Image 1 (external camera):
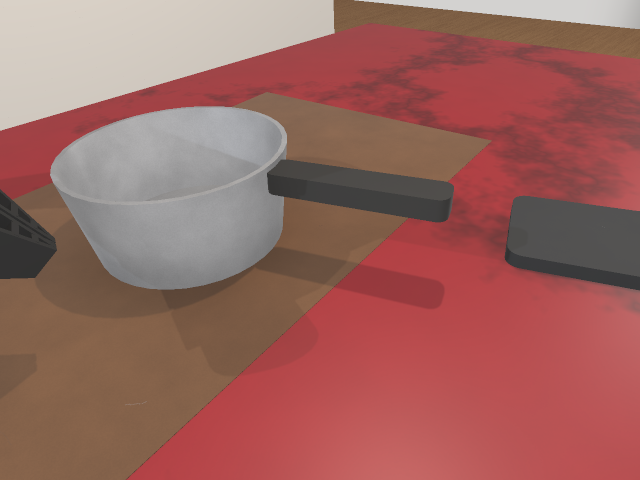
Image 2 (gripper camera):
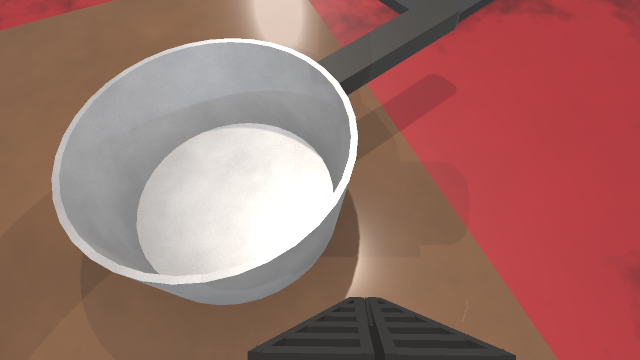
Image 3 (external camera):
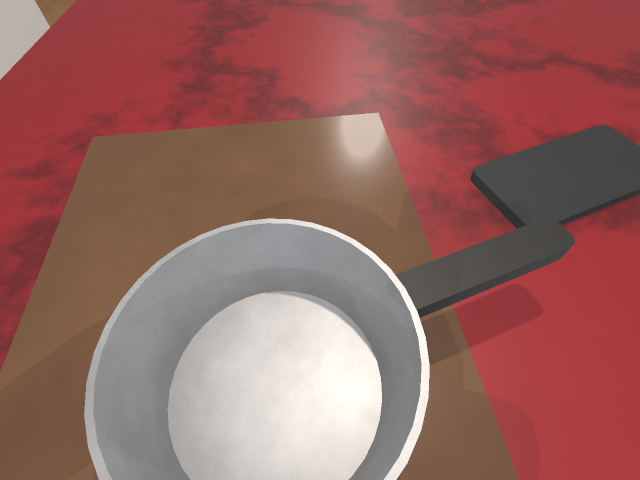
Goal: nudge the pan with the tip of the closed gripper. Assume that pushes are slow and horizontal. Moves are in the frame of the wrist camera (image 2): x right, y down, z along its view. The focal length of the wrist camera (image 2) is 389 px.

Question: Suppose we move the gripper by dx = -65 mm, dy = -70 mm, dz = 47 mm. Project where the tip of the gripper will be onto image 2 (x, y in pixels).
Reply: (229, 152)

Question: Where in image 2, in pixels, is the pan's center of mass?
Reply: (236, 175)

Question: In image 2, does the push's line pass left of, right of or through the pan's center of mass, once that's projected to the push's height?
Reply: Through it

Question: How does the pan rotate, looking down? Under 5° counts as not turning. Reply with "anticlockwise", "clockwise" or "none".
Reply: none

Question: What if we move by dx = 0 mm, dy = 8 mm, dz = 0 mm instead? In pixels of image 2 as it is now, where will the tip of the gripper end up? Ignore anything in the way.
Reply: (364, 338)

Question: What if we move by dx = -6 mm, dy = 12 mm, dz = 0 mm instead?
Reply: (349, 348)

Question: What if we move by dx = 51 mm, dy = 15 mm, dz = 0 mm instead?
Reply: (491, 355)

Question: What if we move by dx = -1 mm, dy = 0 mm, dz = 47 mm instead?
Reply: (352, 286)
